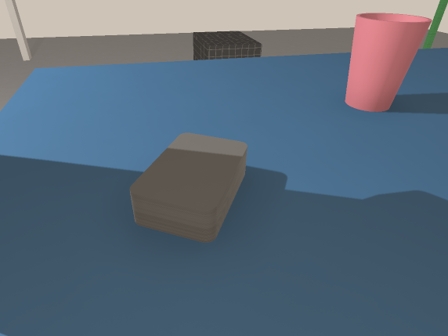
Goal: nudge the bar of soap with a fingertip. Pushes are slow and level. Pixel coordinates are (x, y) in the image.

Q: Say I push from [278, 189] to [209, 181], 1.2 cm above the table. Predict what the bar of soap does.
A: It slides along with almost no turn.
